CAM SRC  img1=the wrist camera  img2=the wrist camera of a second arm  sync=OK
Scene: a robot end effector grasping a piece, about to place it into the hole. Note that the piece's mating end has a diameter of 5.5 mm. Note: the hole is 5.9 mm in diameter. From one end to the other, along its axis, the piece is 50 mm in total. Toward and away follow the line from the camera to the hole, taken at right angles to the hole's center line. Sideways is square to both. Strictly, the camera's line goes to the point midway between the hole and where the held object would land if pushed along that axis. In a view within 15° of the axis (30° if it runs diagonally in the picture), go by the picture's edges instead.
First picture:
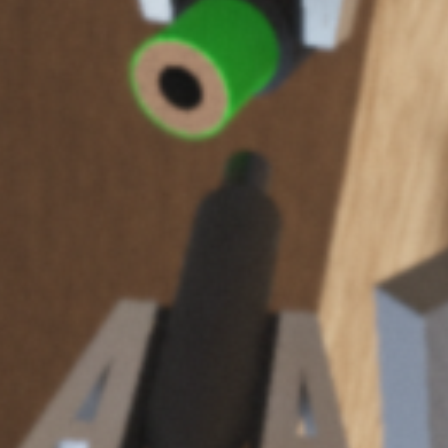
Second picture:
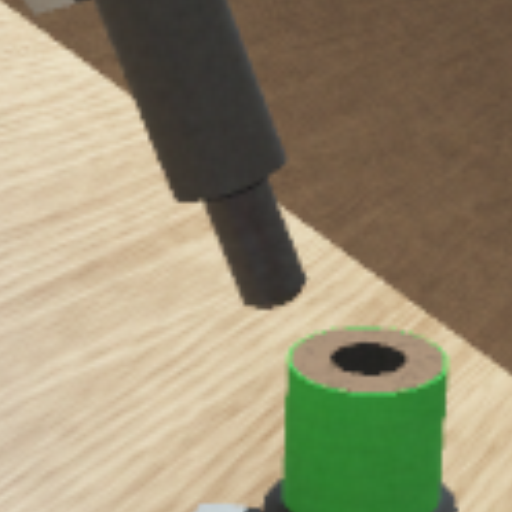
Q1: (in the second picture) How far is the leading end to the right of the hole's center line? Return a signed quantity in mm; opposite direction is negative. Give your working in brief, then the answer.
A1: Leading end at (278, 299), hole at (368, 359)
Gap along the axis ≈ 0.9 mm
Pushed straight in, it lands at (278, 308)
Its miss has a component of 92.6 px left
Scale that way ≈ 12.72 px/mm
Offset = 92.6 / 12.72 = 7.3 mm
Final answer: -7.3

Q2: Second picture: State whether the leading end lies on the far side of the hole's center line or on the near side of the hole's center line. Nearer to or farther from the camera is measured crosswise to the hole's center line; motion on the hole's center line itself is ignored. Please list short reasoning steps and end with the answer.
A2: The second picture: leading end at (278, 299), hole at (368, 359)
The first picture: leading end at (249, 167), hole at (180, 87)
Let g be the gap along the axis, d the offset away from the second picture's camera, and s the offset to the right in the second picture
s ≈ -7.3 mm
In the second picture it looks 4.7 mm out along the axis: 0.9 g + 0.43 d + 0.01 s = 4.7
In the first picture it looks 11.8 mm across the axis (down is positive): 0.8 d - 0.6 s = 11.8
Solving: g = 0.9 mm, d = 9.3 mm
Final answer: far side

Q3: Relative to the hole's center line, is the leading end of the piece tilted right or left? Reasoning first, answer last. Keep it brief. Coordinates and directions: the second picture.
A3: Leading end at (278, 299)
20 mm back along its center line: (189, 72)
If it were straight, that would be at (285, 64)
The difference has a component of 96.7 px left
At about 13.2 px/mm, that's 96.7 / 13.2 = 7.3 mm
Its back end leans asin(7.3 / 20) = 21° that way, so its leading end points right
Final answer: right
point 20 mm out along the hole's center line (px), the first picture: (81, 176)
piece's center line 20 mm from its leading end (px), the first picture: (228, 271)
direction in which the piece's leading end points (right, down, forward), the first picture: [-0.03, -0.49, 0.87]
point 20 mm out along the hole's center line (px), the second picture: (380, 116)
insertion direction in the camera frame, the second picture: [-0.11, 0.93, 0.35]
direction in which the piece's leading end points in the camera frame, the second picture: [0.27, 0.90, 0.35]
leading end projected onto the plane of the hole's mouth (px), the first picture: (252, 163)
